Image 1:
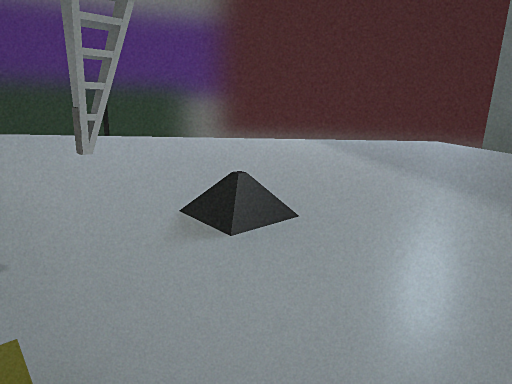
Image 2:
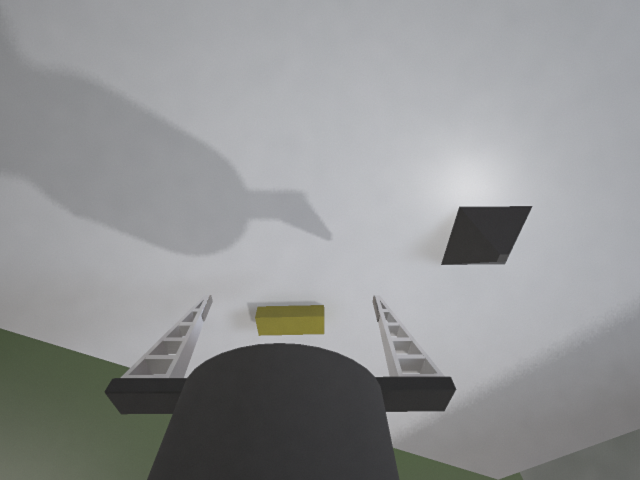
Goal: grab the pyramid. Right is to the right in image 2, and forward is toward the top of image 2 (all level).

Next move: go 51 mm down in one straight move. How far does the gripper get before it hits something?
About 39 mm
